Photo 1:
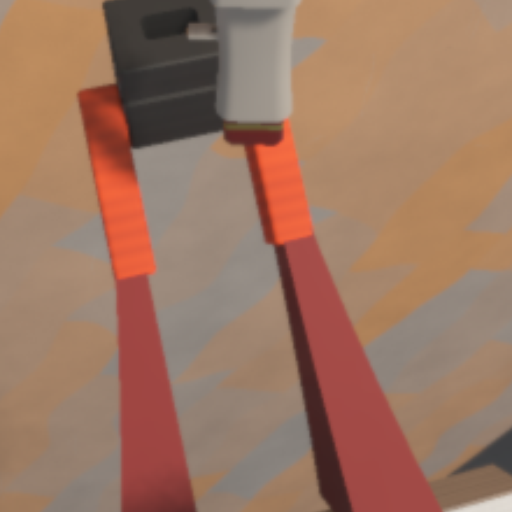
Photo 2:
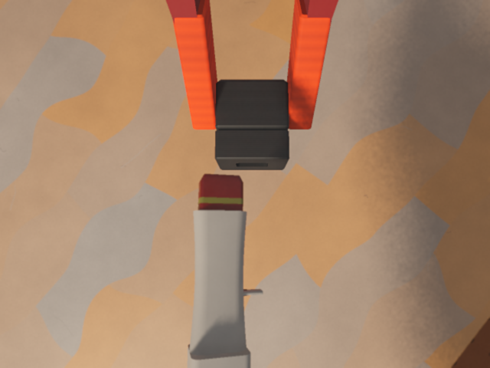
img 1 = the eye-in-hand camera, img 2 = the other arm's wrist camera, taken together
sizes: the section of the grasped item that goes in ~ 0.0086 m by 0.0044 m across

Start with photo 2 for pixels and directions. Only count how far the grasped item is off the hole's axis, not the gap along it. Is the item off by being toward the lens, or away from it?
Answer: Toward the lens, 31.3 mm.
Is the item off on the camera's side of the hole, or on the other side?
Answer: the camera's side
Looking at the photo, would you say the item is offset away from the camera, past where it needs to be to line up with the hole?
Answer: No
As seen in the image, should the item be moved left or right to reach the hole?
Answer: Right
